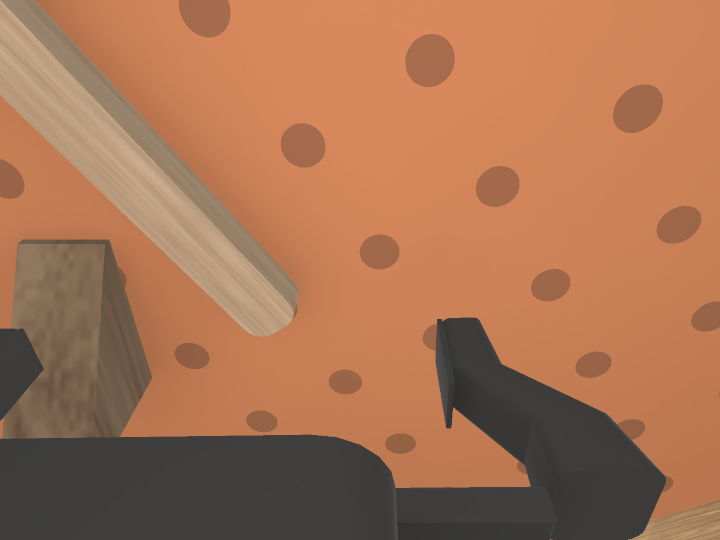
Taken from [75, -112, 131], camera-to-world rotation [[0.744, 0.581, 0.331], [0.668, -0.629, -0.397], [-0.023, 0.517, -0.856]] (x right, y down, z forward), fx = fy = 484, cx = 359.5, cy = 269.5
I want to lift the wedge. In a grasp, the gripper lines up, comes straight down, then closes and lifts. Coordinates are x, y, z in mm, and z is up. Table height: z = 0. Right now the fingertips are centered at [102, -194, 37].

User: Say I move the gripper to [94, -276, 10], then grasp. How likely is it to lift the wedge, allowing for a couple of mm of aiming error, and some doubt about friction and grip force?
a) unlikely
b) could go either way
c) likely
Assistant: b

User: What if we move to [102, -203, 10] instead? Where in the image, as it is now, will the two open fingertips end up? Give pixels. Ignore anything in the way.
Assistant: [74, 307] and [406, 299]

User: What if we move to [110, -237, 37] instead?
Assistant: [3, 443] and [347, 438]

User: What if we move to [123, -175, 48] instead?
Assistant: [123, 378] and [566, 370]
